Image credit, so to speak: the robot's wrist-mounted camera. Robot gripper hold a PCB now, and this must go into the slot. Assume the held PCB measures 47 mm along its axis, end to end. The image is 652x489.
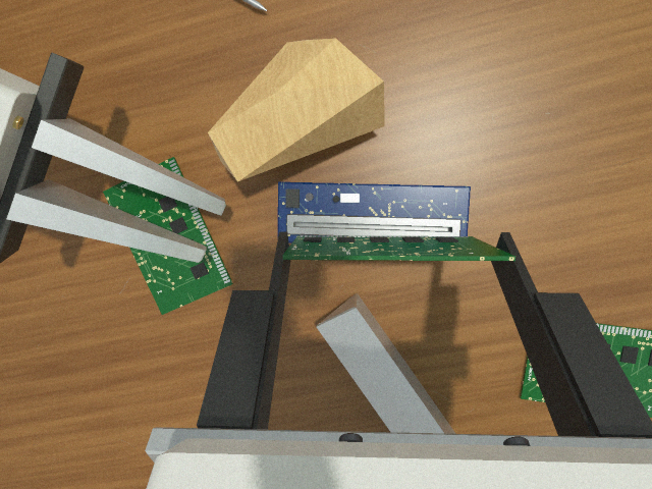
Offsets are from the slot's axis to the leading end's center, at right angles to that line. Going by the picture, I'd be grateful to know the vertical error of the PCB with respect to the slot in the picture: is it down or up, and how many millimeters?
Down, 3.4 mm
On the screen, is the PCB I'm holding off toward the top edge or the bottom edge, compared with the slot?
bottom
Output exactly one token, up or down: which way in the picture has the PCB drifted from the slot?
down
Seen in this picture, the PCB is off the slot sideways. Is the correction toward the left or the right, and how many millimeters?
Toward the left, 5.2 mm
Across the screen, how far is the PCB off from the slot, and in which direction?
5.2 mm to the right
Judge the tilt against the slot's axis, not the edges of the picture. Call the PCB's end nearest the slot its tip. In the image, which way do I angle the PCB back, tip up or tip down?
Tip down
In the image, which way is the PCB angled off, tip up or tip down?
Tip up
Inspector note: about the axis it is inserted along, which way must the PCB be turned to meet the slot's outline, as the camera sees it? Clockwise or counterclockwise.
clockwise
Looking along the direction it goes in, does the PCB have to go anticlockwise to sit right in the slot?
No
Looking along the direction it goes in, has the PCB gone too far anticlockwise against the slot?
Yes
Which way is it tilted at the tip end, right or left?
left
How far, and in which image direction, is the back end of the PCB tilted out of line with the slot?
3.3° to the right
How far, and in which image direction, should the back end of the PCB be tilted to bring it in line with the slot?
3.3° to the left
